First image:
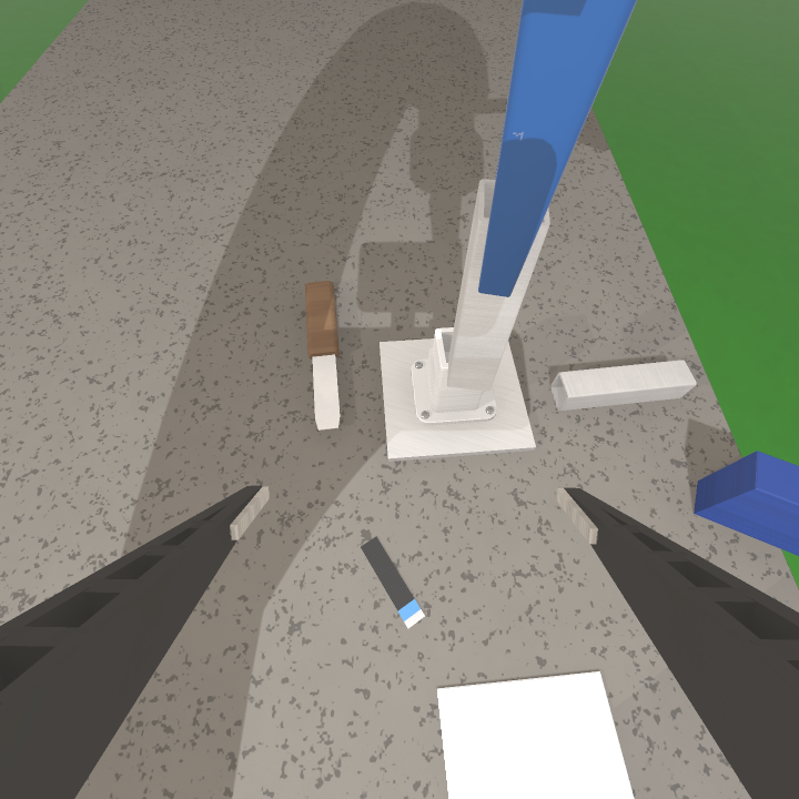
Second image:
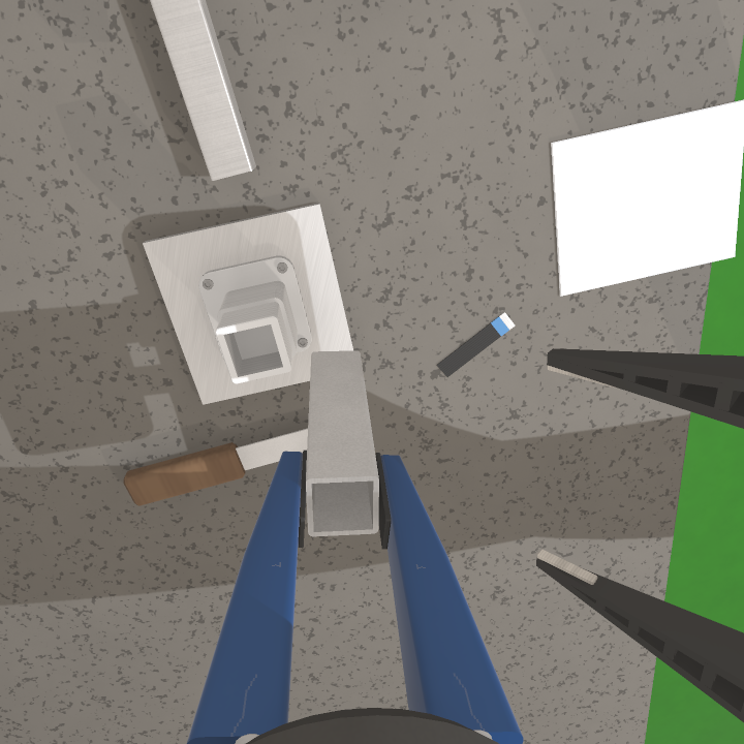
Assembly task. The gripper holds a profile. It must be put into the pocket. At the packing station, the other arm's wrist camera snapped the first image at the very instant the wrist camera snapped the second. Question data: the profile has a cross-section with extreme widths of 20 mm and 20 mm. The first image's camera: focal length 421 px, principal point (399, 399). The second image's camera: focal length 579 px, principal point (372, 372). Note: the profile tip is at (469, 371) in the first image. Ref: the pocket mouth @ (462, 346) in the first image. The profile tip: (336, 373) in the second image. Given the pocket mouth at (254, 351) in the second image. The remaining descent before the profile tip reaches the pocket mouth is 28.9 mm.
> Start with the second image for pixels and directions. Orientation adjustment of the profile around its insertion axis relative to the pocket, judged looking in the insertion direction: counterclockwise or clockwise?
counterclockwise
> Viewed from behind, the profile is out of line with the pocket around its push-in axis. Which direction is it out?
Clockwise
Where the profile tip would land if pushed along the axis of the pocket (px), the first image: (461, 401)
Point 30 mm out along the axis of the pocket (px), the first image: (470, 310)
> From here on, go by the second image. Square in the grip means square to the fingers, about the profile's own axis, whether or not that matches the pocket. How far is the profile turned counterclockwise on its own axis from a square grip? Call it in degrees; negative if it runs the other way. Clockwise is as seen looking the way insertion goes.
+5
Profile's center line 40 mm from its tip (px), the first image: (484, 312)
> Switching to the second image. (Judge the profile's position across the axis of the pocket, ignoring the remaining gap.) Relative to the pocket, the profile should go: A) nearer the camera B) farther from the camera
B
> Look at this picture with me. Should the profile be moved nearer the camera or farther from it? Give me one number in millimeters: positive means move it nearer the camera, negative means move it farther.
-4 mm
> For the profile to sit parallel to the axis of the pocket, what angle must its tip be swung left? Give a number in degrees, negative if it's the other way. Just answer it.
+1
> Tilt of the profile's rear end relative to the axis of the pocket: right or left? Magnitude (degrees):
Left, 1 degree
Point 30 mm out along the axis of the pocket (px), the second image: (248, 379)
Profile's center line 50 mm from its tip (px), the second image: (339, 437)
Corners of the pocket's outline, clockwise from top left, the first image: (441, 332), (477, 329), (484, 360), (446, 363)
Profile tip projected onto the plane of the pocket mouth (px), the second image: (333, 346)
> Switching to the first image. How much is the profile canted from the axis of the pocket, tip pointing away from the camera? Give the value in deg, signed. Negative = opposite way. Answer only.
-1
